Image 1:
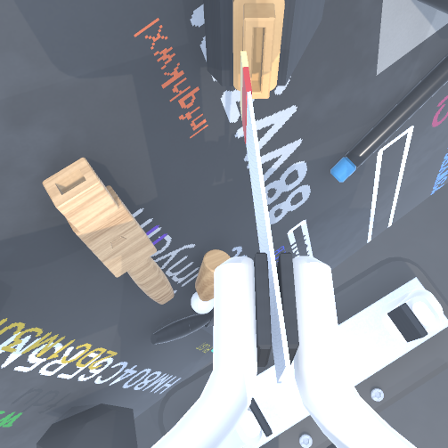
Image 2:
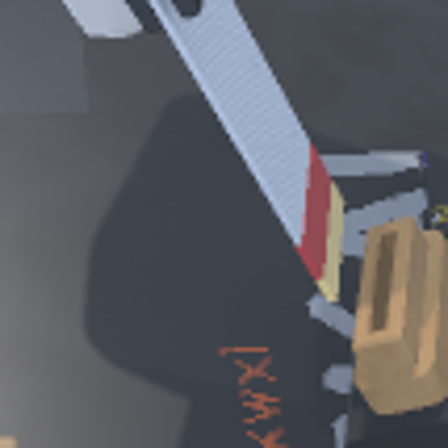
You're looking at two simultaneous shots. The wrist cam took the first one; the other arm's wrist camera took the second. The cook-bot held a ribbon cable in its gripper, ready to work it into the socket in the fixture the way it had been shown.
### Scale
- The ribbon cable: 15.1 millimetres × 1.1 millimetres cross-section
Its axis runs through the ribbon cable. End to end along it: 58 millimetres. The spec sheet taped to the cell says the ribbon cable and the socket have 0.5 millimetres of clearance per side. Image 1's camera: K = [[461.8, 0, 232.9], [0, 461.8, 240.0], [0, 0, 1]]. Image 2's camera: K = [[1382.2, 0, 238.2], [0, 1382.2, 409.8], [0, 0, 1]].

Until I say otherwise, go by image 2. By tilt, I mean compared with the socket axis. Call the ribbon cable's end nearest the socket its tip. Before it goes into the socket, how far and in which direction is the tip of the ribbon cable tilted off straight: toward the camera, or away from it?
7° away from the camera

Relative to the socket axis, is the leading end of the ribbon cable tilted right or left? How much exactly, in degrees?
2° left

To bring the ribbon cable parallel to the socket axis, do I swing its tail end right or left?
Left

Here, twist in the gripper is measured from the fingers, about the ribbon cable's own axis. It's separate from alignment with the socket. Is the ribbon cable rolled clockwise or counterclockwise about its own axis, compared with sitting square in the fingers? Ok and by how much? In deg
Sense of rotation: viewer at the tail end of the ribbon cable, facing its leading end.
1° counterclockwise
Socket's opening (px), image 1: (257,63)
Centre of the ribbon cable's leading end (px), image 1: (243,80)
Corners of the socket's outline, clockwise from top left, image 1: (254,28), (264,28), (260,93), (251,93)
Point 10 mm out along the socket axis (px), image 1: (259,96)
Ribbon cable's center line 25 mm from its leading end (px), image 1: (257,185)
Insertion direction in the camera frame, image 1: [-0.01, -0.86, 0.51]
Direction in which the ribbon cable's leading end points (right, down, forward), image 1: [-0.09, -0.90, 0.43]
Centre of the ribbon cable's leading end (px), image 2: (336,251)
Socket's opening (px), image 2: (382,278)
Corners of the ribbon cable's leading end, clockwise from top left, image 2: (336,204), (344,202), (337,300), (328,302)
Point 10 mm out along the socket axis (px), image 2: (345,219)
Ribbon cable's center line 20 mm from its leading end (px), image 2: (267,129)
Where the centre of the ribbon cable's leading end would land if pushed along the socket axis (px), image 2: (358,284)
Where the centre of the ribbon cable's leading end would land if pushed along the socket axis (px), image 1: (242,62)

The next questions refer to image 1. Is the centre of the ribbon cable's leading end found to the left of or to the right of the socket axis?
Left

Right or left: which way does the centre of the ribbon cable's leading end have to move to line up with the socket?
Right
